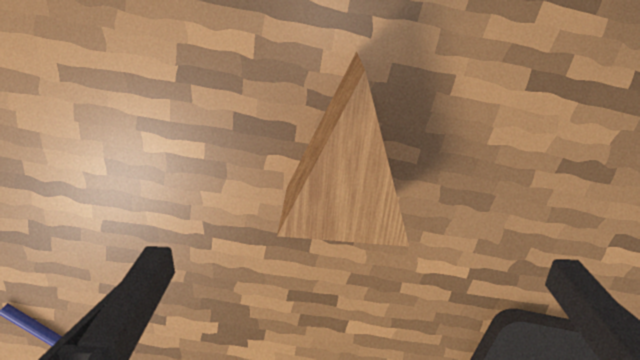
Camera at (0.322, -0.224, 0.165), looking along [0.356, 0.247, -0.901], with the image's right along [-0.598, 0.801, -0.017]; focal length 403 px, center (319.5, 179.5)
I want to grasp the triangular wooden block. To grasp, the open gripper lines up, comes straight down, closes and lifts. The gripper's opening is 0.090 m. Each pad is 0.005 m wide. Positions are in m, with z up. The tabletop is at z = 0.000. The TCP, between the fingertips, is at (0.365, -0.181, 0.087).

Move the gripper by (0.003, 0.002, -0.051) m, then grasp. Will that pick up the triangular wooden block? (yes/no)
yes

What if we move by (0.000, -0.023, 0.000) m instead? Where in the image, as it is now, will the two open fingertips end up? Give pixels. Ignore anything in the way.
(85, 210) and (480, 222)

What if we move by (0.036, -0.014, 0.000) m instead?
(65, 321) and (405, 332)

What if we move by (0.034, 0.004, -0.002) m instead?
(131, 340) and (454, 350)
